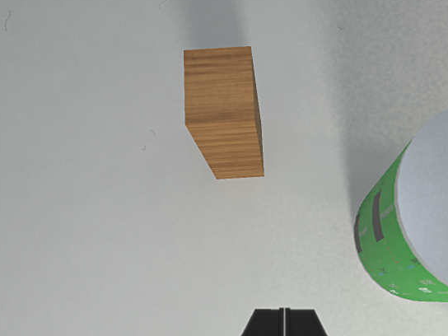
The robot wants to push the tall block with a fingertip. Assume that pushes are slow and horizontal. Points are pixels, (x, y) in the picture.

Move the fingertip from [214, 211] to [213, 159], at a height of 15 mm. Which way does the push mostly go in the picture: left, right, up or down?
up

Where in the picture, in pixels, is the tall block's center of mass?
[230, 124]

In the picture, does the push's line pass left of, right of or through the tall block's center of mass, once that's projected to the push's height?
Left of it

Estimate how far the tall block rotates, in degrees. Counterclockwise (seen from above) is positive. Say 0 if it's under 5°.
-14
